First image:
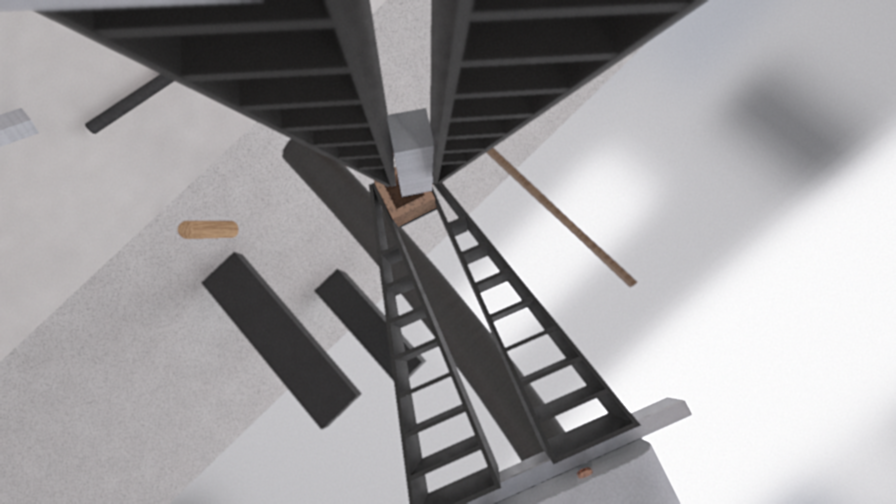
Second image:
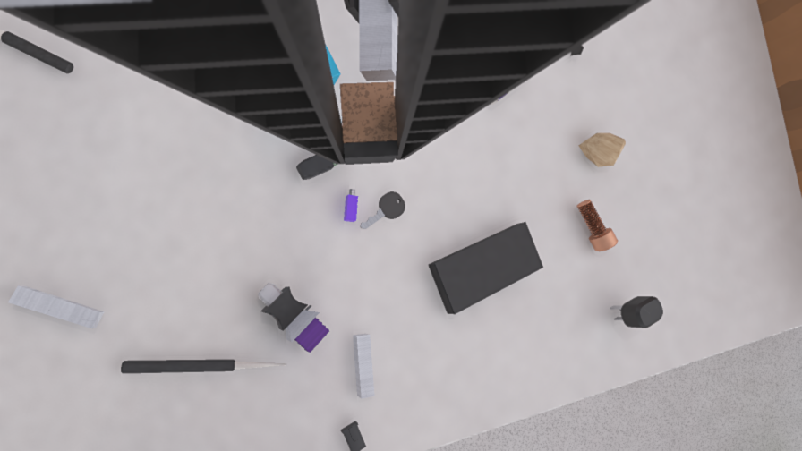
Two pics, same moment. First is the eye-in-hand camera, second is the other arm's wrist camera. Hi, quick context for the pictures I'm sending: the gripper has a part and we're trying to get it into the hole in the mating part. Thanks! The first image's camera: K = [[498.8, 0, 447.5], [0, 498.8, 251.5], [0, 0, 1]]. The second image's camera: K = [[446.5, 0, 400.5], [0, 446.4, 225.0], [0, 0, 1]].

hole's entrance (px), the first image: [403, 188]
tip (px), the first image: [414, 179]
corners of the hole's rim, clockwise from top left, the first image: [381, 181], [410, 166], [425, 195], [396, 209]
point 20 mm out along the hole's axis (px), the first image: [397, 174]
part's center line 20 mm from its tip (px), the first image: [412, 162]
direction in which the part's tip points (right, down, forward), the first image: [-0.05, 0.13, 0.99]
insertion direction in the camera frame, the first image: [0.01, 0.10, 1.00]
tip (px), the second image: [378, 75]
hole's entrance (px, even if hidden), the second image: [365, 90]
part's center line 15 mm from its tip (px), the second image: [378, 31]
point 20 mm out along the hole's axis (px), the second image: [361, 31]
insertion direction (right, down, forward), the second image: [0.07, 1.00, 0.02]
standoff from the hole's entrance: 5.0 mm
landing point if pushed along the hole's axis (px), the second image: [379, 90]
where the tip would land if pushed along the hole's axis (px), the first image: [415, 182]

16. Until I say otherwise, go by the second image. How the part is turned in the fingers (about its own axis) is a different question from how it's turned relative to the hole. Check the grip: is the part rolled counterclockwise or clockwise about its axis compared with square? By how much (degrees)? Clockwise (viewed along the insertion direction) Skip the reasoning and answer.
7.3° counterclockwise

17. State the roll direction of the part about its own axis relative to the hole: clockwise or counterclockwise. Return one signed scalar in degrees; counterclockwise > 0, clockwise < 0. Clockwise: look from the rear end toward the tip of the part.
-15.1

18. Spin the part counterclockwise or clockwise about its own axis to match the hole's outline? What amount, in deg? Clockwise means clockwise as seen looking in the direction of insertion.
15.1° counterclockwise

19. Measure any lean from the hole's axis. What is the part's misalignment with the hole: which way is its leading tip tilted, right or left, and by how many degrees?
Left, 3.8 degrees

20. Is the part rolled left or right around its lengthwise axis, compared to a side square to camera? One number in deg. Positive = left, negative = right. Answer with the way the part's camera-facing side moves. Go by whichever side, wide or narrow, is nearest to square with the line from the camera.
+11.2

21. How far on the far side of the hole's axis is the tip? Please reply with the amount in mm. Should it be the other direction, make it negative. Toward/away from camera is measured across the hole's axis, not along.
+0.4

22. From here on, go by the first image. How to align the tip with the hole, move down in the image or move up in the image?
down

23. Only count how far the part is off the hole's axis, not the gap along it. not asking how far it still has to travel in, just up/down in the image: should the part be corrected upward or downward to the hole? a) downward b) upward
a
